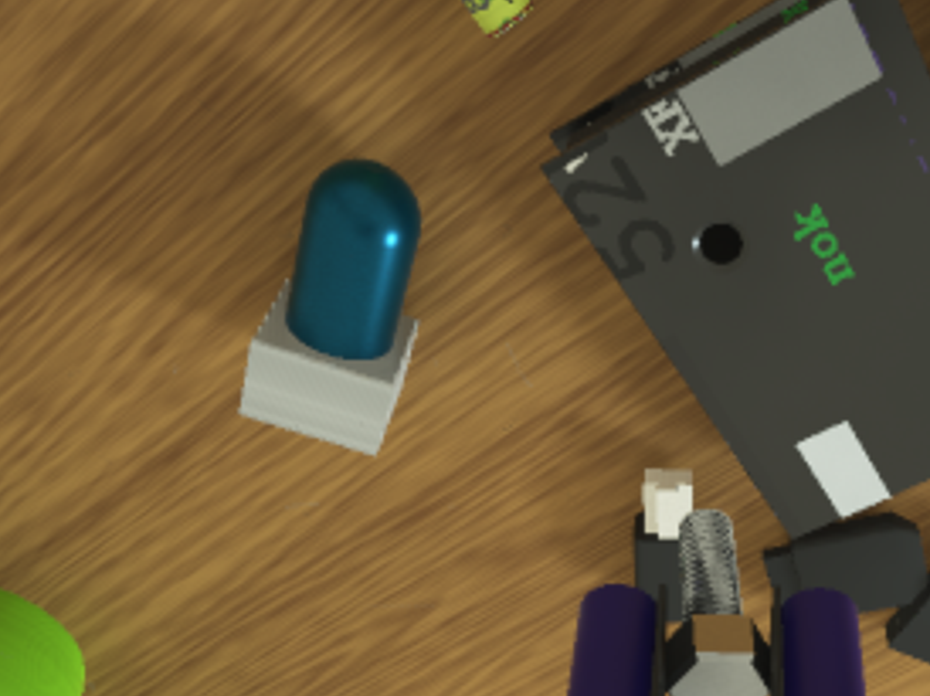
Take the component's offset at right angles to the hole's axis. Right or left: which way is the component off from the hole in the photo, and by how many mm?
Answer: Left, 3 mm
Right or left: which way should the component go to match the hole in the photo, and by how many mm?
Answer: Right, 3 mm
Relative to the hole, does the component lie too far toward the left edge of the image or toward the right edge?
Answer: It lies too far toward the left edge.
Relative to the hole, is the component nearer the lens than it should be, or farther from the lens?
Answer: Farther
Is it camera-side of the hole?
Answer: No.
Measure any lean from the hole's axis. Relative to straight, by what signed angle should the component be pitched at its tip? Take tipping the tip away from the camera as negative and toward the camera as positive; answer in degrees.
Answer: -3°
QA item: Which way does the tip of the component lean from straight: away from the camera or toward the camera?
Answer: The tip leans 3° toward the camera.
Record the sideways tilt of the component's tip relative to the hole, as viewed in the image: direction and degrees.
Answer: Left, 4°
